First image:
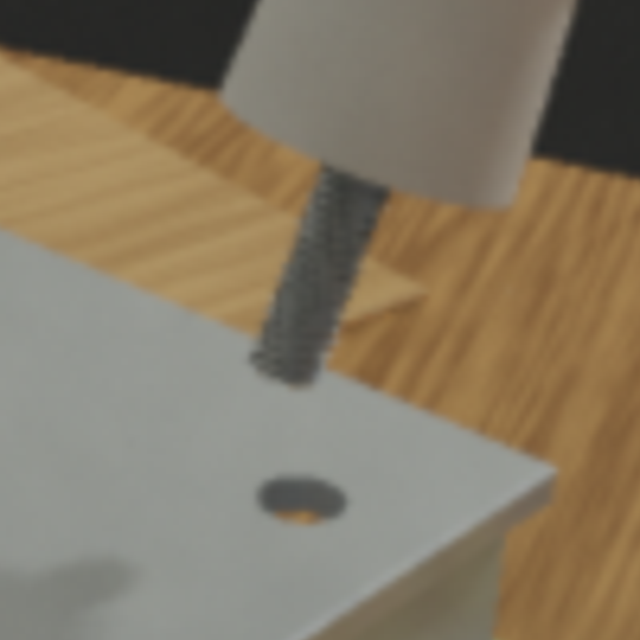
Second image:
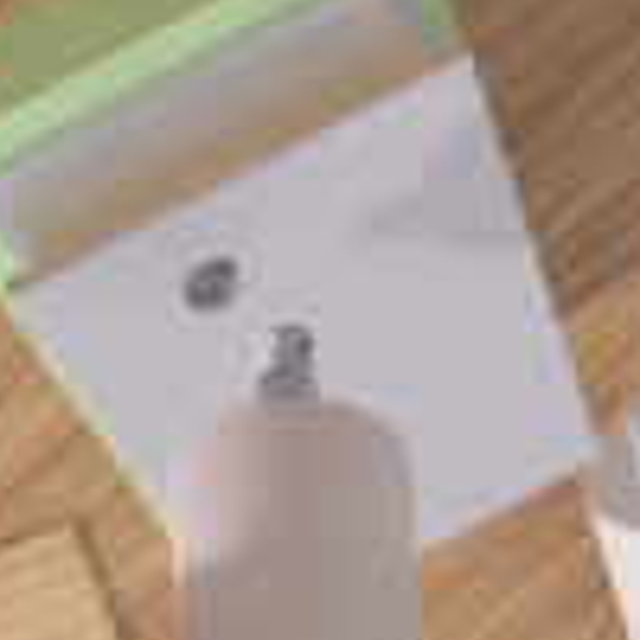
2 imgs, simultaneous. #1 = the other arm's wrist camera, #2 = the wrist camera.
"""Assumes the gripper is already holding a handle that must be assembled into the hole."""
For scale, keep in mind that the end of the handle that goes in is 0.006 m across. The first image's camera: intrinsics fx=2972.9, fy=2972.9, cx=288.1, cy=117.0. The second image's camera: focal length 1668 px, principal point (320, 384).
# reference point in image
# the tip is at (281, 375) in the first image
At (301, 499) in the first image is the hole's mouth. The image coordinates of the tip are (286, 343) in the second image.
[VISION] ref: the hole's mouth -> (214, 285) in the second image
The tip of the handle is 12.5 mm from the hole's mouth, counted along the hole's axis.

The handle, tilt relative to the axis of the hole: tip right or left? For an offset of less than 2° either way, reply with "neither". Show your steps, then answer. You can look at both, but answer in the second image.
Tip at (286, 343)
30 mm back along its center line: (295, 569)
If it were straight, that would be at (398, 551)
The difference has a component of 99.5 px left
At about 10.88 px/mm, that's 99.5 / 10.88 = 9.1 mm
Its rear end leans asin(9.1 / 30) = 18° that way, so its tip points right
Final answer: Right
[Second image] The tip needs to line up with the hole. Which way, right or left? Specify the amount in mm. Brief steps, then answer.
Tip at (286, 343), hole at (214, 285)
Gap along the axis ≈ 12.5 mm
Pushed straight in, it lands at (246, 270)
Its miss has a component of 35.4 px right
Scale that way ≈ 9.16 px/mm
Offset = 35.4 / 9.16 = 3.9 mm
Final answer: 3.9 mm left
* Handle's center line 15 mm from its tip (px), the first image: (348, 197)
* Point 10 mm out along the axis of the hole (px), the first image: (311, 388)
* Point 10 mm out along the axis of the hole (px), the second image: (244, 344)
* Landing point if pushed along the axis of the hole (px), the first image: (269, 516)
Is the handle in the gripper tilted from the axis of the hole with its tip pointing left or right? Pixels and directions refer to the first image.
Left
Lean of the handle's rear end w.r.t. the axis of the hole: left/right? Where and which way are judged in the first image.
Right
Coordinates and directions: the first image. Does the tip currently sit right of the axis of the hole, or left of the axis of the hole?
Left
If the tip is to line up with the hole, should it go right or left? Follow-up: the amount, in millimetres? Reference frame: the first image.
2.4 mm right
